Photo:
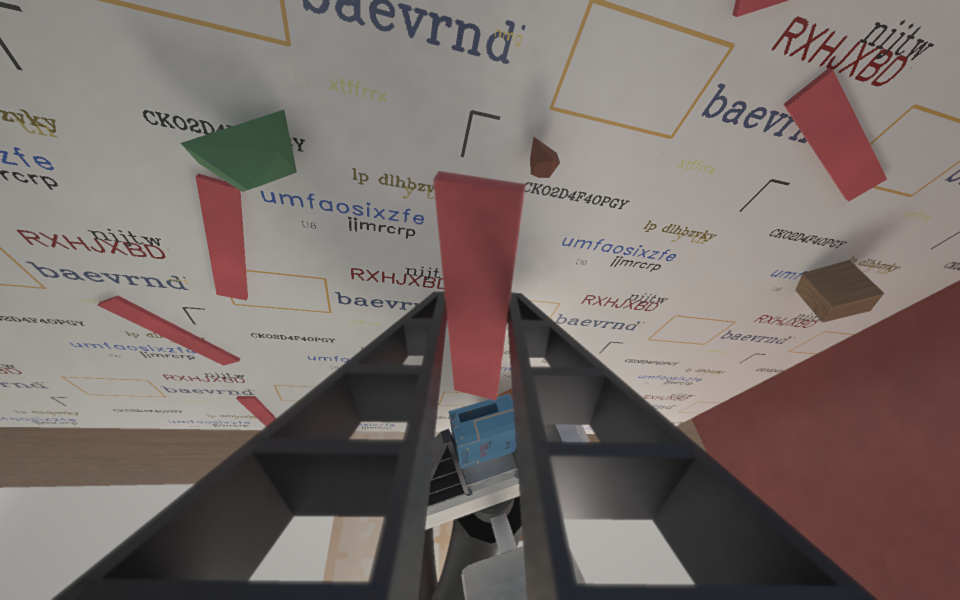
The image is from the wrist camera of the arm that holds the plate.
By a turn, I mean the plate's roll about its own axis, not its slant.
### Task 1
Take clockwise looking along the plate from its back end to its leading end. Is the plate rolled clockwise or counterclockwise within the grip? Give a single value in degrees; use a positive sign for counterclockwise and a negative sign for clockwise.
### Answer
-13.6
